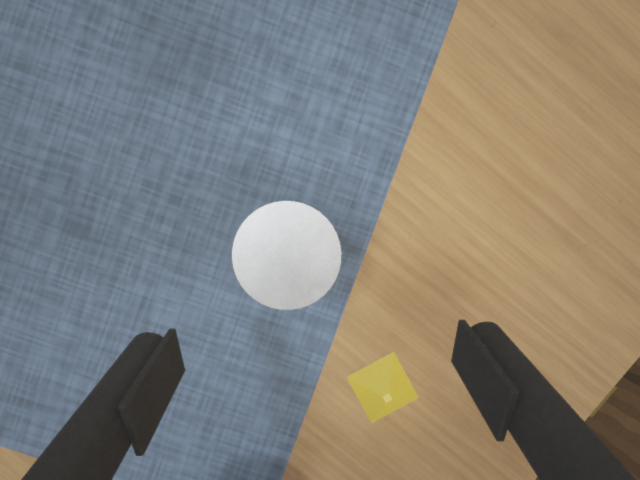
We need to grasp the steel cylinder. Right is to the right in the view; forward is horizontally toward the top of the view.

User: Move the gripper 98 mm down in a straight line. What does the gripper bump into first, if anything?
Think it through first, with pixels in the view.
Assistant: Path of the gripper's tip: (318, 345) to (316, 290)
Height above the table: 85 mm to -14 mm
After 82 mm, a finger hits the table at (397, 306).
Answer: The table
